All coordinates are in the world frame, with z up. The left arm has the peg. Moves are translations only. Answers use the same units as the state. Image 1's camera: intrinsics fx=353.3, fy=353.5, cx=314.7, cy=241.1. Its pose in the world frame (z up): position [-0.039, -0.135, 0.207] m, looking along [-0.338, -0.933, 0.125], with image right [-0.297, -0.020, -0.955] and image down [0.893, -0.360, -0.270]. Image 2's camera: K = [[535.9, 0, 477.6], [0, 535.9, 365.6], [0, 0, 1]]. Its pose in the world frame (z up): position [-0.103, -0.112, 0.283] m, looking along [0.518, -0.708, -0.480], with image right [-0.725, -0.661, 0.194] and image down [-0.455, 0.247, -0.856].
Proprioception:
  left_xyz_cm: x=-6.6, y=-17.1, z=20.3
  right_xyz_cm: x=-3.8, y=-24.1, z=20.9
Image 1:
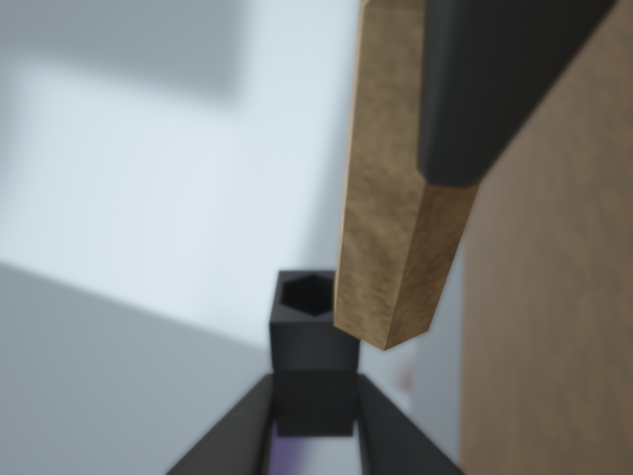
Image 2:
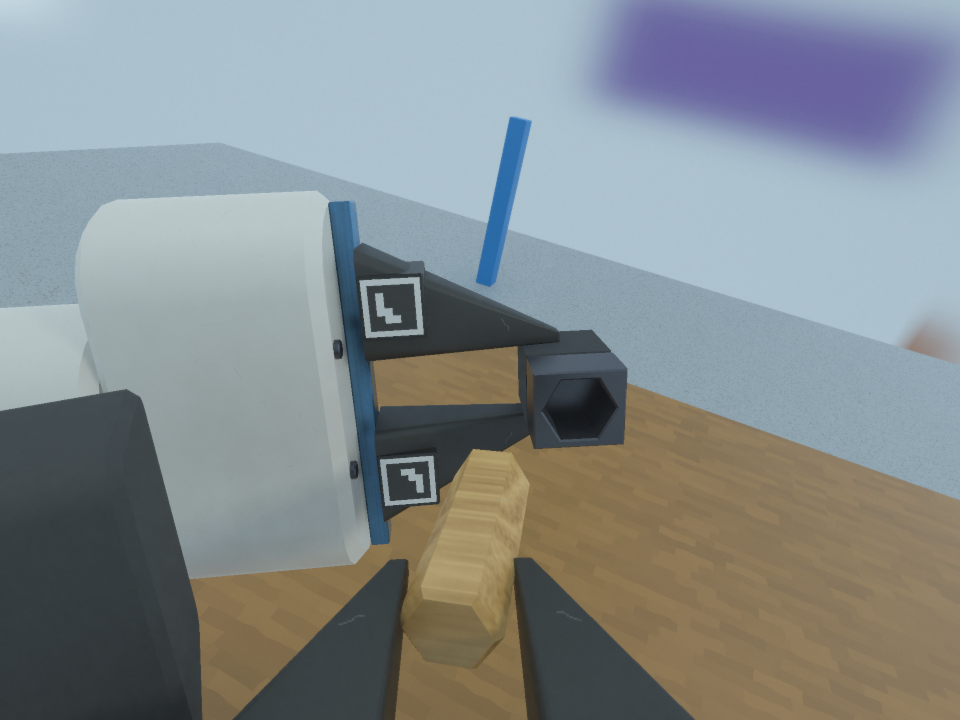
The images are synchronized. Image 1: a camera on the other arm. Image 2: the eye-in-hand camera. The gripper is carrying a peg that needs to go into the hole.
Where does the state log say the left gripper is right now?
x=-6.6, y=-17.1, z=20.3
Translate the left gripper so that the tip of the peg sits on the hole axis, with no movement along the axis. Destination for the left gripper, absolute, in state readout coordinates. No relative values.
x=-7.9, y=-18.6, z=21.9
